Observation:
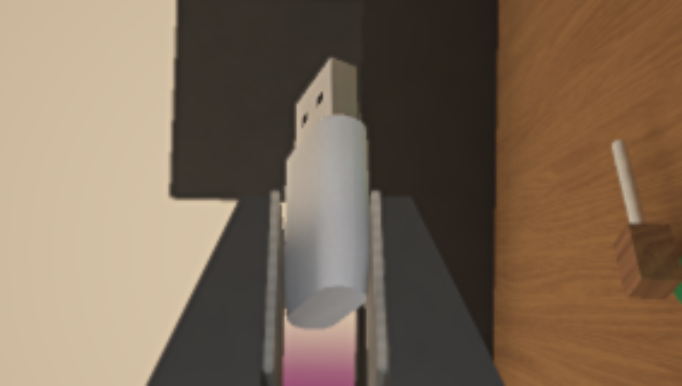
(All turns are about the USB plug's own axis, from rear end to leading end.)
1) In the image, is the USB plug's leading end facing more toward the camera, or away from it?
Away
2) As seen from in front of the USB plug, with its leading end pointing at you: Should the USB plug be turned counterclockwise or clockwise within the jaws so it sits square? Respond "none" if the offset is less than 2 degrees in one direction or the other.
Clockwise
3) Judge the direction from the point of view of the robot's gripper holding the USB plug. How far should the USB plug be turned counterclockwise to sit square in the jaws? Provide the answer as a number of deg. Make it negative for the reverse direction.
28
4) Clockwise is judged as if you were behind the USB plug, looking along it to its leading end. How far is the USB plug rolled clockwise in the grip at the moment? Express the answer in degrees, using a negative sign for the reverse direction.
28
